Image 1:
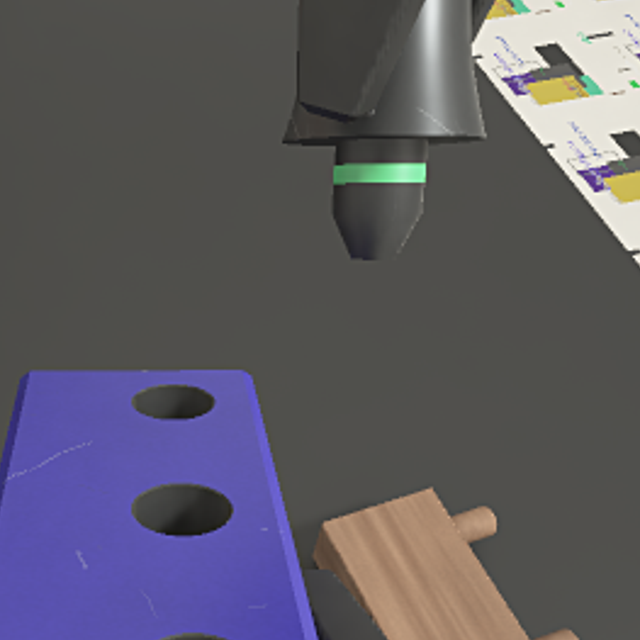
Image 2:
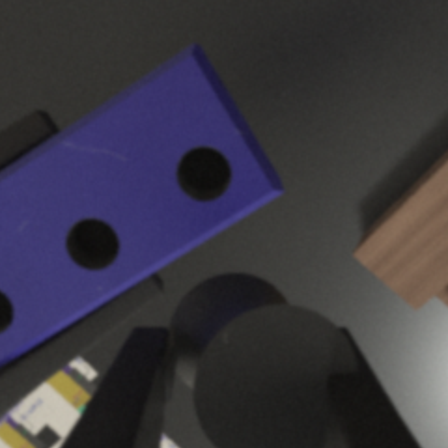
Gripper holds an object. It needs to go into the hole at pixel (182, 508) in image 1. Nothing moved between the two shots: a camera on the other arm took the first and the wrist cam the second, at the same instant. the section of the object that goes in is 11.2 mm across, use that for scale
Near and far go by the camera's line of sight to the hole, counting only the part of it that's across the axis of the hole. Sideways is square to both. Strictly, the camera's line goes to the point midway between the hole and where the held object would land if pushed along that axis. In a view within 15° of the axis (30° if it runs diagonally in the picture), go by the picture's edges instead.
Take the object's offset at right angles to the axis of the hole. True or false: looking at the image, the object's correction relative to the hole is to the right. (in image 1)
False
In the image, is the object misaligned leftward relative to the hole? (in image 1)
No
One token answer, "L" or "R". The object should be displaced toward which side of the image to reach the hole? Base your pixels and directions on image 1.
L
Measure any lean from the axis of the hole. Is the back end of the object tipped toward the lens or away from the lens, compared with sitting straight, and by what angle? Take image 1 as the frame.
Away from the lens, 14°
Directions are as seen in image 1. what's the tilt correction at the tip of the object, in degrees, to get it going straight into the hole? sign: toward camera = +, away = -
-14°
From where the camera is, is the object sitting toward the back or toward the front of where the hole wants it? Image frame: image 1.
back
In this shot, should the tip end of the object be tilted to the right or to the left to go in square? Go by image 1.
It should be tilted to the left.
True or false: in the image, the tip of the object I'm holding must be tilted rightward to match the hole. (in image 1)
False
